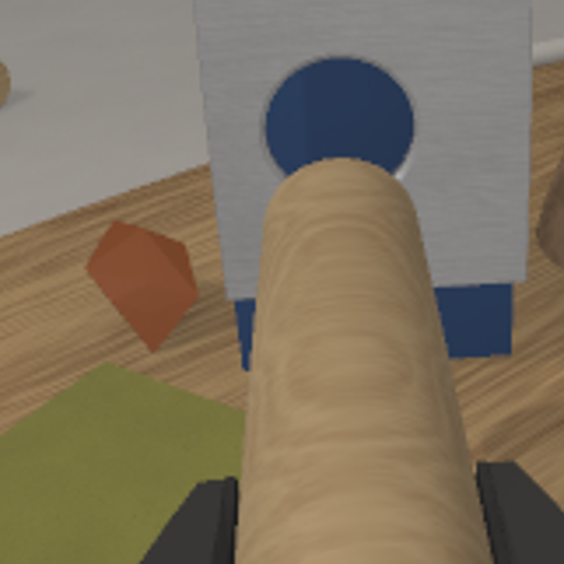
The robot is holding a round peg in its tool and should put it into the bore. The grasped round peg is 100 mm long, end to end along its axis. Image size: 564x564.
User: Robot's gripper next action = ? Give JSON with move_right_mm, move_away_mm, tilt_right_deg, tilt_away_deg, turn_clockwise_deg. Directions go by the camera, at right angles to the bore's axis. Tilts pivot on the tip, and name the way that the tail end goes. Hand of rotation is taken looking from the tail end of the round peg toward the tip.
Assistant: {"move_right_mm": 1.1, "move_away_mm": -1.7, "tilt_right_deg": 0, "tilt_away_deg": 0, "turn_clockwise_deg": 0}
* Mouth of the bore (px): [340, 131]
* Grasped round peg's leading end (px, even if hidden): [340, 225]
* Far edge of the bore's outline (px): [344, 200]
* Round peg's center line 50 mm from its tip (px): [351, 392]
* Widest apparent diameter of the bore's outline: 151 px
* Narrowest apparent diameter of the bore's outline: 140 px
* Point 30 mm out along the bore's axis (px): [344, 188]
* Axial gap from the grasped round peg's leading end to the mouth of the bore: 4.21 cm
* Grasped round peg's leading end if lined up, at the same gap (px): [346, 216]
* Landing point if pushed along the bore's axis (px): [335, 139]
